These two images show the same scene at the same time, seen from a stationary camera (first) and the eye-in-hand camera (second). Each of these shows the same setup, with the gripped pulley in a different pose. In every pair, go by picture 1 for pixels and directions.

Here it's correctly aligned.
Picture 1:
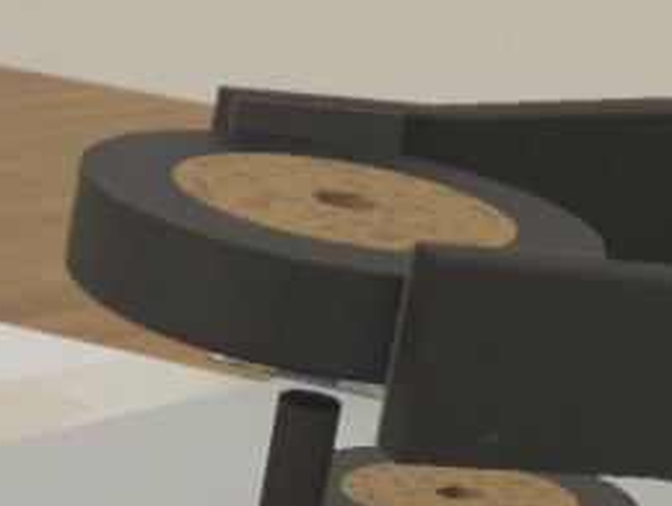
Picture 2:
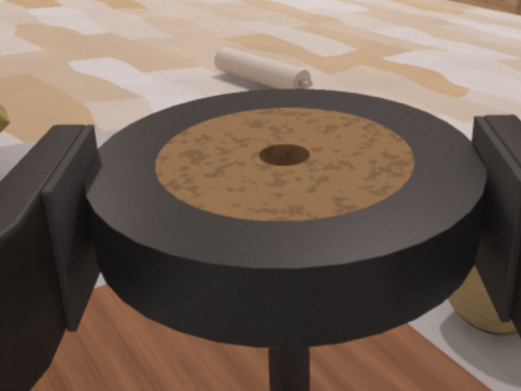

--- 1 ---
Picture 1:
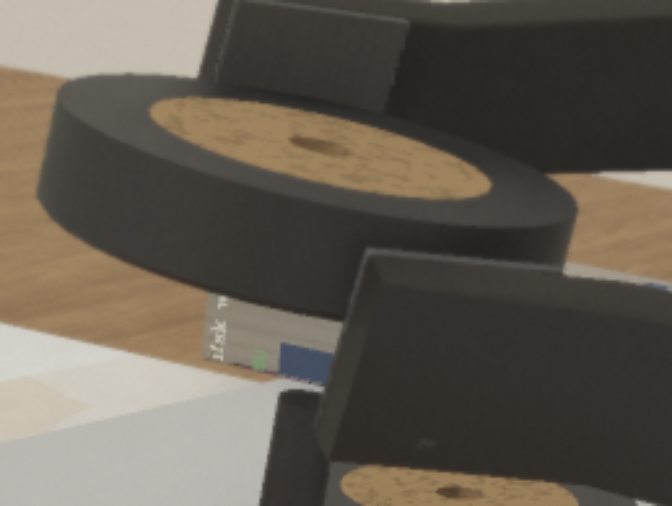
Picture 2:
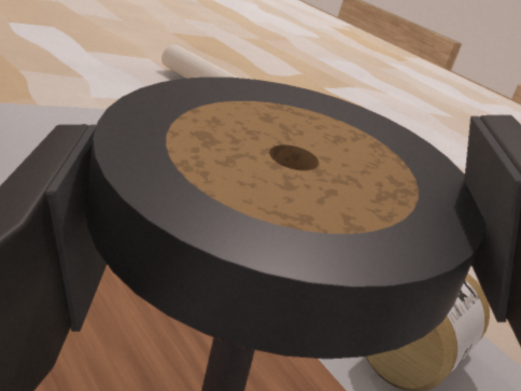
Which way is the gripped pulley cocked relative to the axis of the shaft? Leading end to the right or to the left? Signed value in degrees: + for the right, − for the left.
-2.7
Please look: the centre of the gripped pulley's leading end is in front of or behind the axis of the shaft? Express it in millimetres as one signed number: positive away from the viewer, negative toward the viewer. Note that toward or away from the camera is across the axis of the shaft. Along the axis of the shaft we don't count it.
1.0
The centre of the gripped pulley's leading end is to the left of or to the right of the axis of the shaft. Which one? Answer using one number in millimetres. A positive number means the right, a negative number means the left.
-4.2
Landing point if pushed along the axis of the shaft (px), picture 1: (273, 391)
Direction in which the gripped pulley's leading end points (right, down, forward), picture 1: [-0.25, 0.95, 0.18]
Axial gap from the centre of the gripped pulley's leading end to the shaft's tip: 16.5 mm

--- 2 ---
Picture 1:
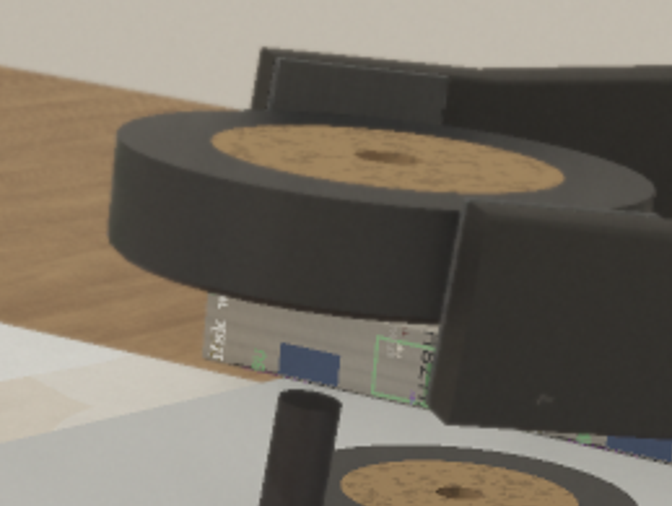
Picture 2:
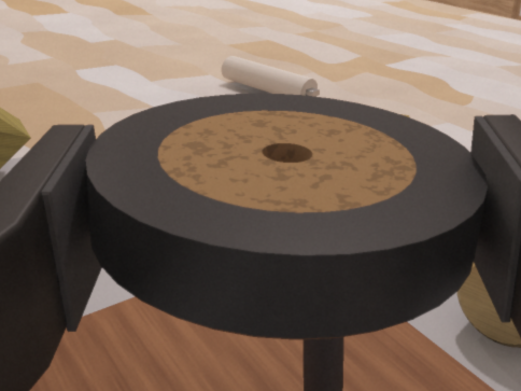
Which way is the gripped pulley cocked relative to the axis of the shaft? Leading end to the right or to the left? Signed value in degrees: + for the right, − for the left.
4.2
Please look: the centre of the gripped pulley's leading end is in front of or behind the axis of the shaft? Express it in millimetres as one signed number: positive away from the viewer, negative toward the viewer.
-5.1
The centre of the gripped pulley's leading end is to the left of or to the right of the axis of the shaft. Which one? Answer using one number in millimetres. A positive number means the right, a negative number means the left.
4.5
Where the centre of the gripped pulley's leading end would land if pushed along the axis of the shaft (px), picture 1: (348, 421)
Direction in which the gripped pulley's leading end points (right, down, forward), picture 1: [-0.13, 0.98, 0.16]
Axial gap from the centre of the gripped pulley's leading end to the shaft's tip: 17.9 mm
